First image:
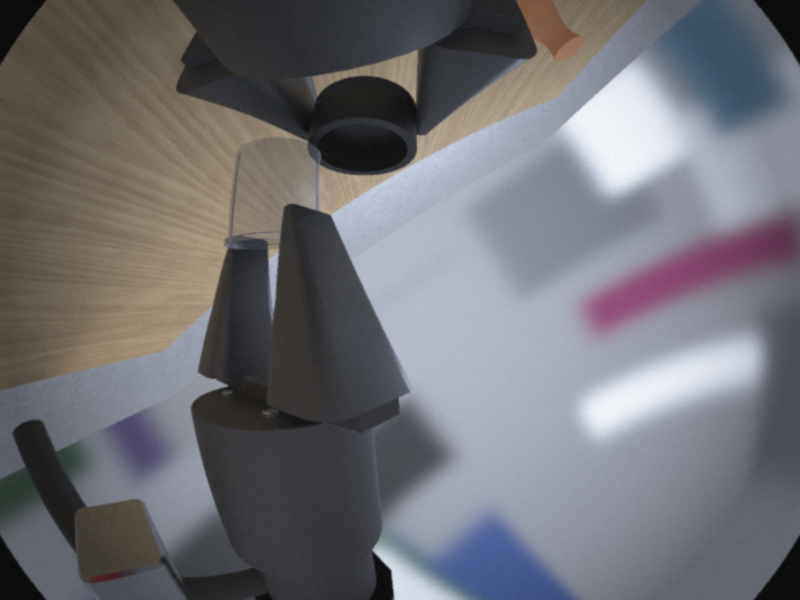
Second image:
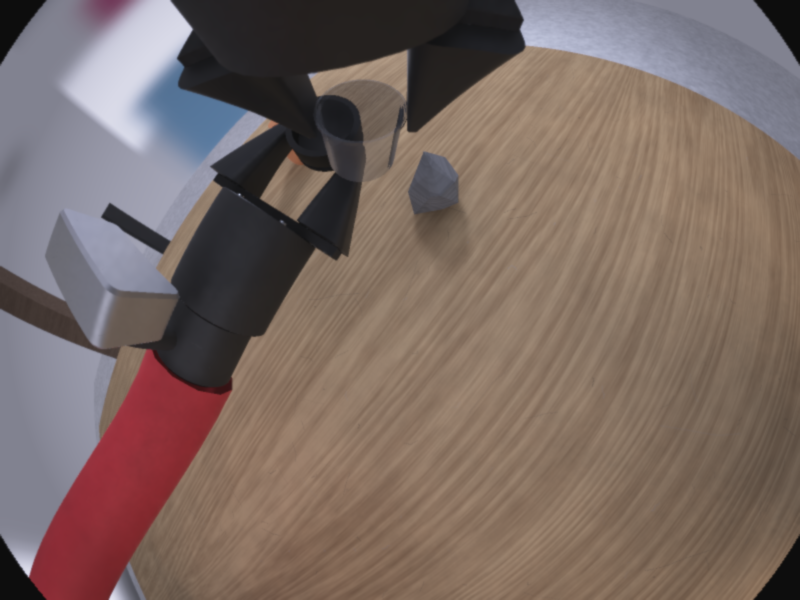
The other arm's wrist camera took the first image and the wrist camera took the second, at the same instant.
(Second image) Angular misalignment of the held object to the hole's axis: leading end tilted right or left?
Left

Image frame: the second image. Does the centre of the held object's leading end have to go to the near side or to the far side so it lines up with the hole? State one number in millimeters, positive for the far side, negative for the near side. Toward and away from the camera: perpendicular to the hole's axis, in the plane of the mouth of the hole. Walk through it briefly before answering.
The second image: leading end at (361, 154), hole at (322, 123)
The first image: leading end at (278, 155), hole at (362, 151)
Let g be the gap along the axis, d the offset away from the second image's camera, and s the offset to the right in the second image
s ≈ 15.4 mm
In the second image it looks -23.5 mm out along the axis: 0.59 g + 0.81 d - 0.06 s = -23.5
In the first image it looks 1.7 mm out along the axis: 0.84 g + 0.26 d + 0.47 s = 1.7
Solving: g = 2.6 mm, d = -29.8 mm
So: 29.8

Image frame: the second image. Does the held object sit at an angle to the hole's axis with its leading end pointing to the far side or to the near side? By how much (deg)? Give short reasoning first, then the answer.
If it were straight, the held object would be seen about 28° from end-on
It's seen about 35° from end-on
Its rear end leans 35 - 28 = 7° to the far side, so its leading end points to the near side
So: 7° to the near side

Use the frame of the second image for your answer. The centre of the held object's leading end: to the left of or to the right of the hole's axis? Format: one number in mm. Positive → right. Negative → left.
15.4
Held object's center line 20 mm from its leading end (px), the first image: (275, 203)
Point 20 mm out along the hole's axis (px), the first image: (359, 194)
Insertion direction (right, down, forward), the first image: [0.00, -1.00, 0.06]
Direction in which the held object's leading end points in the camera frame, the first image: [-0.02, -1.00, -0.10]
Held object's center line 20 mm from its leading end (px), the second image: (361, 131)
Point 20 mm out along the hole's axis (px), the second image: (314, 104)
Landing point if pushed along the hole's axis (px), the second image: (362, 156)
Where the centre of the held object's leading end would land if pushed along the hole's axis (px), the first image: (279, 150)
